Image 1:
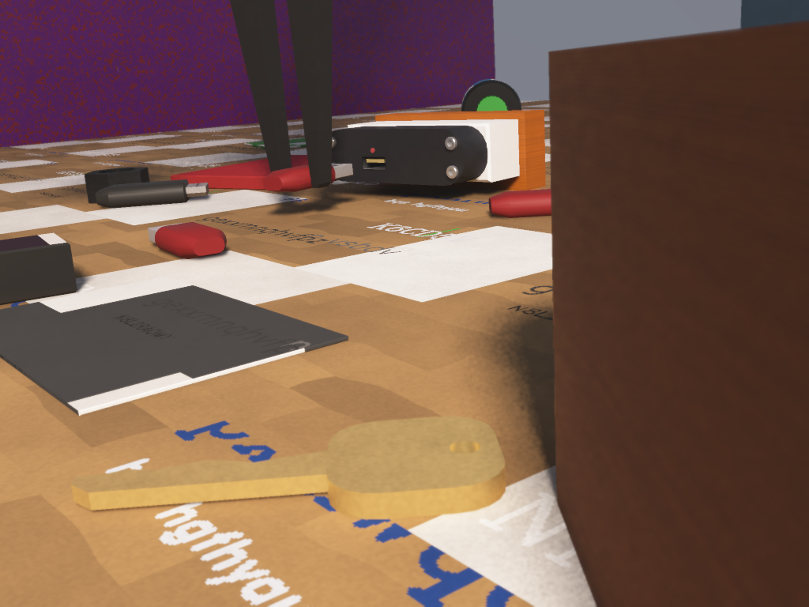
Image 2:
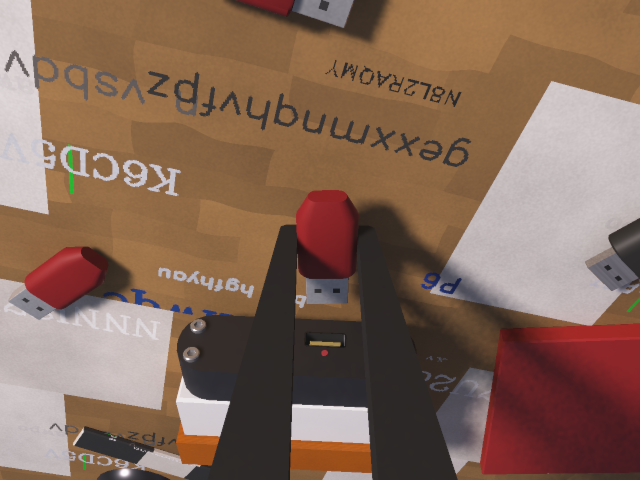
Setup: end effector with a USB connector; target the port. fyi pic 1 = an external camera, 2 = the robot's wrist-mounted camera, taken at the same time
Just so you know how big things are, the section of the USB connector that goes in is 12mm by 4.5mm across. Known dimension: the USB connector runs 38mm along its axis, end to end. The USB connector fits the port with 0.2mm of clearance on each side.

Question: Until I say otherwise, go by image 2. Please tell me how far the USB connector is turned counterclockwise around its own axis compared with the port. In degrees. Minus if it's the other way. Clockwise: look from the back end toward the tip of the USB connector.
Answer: +3

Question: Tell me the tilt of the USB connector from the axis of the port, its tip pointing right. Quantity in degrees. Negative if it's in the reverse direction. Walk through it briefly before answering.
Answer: Tip at [327, 298]
30 mm back along its center line: [327, 220]
If it were straight, that would be at [330, 221]
The difference has a component of 3.3 px left
At about 3.87 px/mm, that's 3.3 / 3.87 = 0.9 mm
Its back end leans asin(0.9 / 30) = 2° that way, so its tip points right
Answer: +2

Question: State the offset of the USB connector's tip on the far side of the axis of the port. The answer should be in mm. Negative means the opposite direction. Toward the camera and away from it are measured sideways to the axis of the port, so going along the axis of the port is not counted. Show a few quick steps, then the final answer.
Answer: Image 2: tip at [327, 298], port at [325, 339]
Image 1: tip at [341, 169], port at [373, 163]
Let g be the gap along the axis, d the offset away from image 2's camera, and s the offset to the right in image 2
s ≈ 0.0 mm
In image 2 it looks 11.9 mm out along the axis: 0.61 g + 0.79 d = 11.9
In image 1 it looks 0.2 mm across the axis (down is positive): 0.99 d - 0.15 s = 0.2
Solving: g = 19.2 mm, d = 0.2 mm
Answer: +0.2

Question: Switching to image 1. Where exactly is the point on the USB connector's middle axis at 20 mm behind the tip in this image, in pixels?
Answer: [306, 176]

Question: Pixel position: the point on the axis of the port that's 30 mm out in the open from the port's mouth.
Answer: [322, 172]

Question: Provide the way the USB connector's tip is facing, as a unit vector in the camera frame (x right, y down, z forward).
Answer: [0.61, -0.25, 0.75]

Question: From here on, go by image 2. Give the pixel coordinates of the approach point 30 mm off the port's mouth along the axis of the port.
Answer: [328, 273]

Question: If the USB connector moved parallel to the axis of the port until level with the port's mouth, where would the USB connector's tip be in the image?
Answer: [325, 339]

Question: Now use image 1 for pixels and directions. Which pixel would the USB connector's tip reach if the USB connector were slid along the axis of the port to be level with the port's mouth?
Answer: [373, 163]

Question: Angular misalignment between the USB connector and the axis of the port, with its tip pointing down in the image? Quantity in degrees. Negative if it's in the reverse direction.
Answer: -1
